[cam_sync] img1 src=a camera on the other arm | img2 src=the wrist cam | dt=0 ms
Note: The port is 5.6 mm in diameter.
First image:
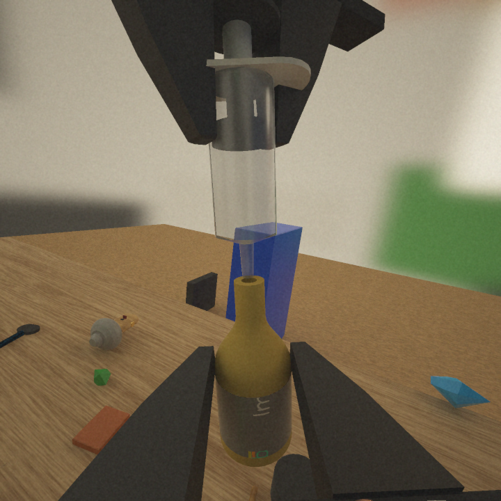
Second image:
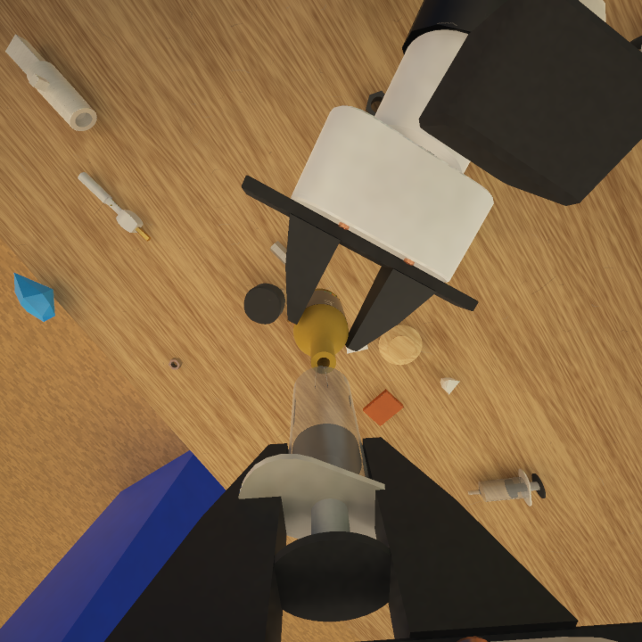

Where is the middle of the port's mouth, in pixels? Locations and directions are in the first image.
(249,280)
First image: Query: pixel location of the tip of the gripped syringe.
(248,276)
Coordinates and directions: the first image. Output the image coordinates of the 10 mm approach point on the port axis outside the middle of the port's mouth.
(247,253)
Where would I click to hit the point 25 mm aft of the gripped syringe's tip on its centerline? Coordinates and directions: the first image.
(244,208)
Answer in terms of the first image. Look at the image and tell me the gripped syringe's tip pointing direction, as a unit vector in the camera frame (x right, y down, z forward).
[0.04, 0.98, 0.21]
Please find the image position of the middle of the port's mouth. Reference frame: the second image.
(323,363)
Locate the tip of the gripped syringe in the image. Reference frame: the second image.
(320,369)
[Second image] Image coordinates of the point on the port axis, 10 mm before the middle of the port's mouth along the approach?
(324,375)
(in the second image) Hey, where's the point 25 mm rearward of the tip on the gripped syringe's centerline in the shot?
(322,406)
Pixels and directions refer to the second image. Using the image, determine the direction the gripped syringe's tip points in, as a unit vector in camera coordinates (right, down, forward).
[-0.03, -0.38, 0.93]
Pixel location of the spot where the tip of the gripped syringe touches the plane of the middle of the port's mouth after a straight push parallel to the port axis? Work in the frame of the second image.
(320,369)
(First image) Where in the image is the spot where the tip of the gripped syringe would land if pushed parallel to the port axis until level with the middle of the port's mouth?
(248,277)
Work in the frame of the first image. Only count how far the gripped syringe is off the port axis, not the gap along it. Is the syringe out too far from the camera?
Yes
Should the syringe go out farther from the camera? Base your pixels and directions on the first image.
No
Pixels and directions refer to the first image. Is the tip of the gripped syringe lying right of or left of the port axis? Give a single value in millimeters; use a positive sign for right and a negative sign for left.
-0.3
